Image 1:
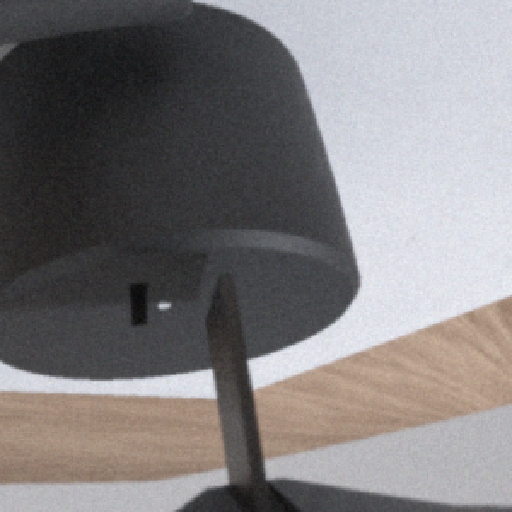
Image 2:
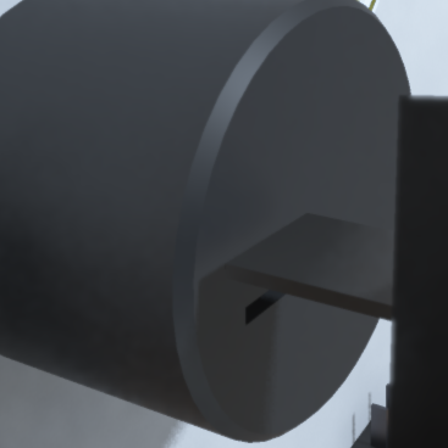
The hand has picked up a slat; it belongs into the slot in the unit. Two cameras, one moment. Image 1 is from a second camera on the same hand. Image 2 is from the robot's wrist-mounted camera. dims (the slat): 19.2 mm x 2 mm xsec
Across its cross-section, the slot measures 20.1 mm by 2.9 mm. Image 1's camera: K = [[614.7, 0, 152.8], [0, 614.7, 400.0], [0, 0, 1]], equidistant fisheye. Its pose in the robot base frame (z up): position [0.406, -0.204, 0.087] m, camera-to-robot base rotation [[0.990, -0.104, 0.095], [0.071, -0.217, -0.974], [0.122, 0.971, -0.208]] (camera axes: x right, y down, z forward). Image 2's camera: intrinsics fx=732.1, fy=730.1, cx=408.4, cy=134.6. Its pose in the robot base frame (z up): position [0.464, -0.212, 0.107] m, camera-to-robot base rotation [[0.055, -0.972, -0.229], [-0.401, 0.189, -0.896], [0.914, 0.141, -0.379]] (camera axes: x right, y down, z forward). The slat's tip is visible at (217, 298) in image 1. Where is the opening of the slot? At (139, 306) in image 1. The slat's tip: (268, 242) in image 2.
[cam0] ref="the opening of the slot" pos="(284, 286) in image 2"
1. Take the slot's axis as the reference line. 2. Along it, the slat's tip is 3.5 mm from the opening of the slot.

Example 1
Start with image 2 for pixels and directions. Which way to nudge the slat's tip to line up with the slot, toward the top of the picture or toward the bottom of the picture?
down

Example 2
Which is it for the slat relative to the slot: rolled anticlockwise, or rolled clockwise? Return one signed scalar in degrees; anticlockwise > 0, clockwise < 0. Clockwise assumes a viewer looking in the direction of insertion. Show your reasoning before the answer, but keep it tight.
Across its tip, its midline runs from (268, 235) to (268, 249)
Matched to the slot, that would run from (268, 235) to (268, 249)
So it's rolled about 0°
Answer: 0

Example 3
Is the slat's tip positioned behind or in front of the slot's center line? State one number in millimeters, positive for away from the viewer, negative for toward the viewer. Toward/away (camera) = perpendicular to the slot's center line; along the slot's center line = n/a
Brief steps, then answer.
Image 2: tip at (268, 242), slot at (284, 286)
Image 1: tip at (217, 298), slot at (139, 306)
Let g be the gap along the axis, d the offset away from image 2's camera, and s the offset downward in image 2
s ≈ -5.5 mm
In image 2 it looks -3.7 mm out along the axis: 0.87 g + 0.49 d + 0.01 s = -3.7
In image 1 it looks 12.1 mm across the axis (right is positive): -0.54 d - 0.84 s = 12.1
Solving: g = 3.6 mm, d = -13.9 mm
Answer: -13.9
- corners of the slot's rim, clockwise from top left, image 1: (129, 284), (148, 281), (147, 325), (131, 326)
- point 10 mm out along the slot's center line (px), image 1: (146, 363)
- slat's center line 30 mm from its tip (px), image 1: (247, 493)
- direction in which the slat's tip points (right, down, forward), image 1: [-0.12, -0.97, 0.21]
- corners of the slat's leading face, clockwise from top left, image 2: (224, 263), (305, 212), (305, 225), (224, 277)
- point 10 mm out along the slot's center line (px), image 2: (342, 301)
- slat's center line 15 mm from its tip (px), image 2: (366, 265)
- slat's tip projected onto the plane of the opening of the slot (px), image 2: (247, 237)
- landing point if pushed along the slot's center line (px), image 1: (214, 278)
